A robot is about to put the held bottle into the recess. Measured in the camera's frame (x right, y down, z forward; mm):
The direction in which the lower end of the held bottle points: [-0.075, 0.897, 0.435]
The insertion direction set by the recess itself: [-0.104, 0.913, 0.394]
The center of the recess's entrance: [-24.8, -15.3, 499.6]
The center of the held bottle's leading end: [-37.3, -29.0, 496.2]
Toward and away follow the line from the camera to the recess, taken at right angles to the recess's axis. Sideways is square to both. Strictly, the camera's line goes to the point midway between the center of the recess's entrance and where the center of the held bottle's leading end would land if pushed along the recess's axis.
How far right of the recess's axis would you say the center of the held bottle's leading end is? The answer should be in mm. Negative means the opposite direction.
-14
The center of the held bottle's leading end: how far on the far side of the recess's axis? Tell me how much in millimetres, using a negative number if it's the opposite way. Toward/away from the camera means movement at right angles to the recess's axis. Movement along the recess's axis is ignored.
3
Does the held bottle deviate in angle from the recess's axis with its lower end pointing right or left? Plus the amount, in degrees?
2° right
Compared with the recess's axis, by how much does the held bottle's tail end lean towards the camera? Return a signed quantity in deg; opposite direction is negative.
2
